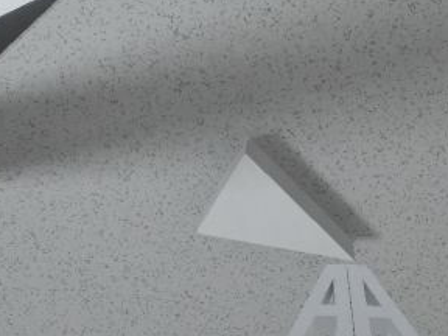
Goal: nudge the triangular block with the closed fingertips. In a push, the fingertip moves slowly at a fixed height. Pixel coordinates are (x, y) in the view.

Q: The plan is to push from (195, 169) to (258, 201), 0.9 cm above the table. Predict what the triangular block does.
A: It slides along with almost no turn.
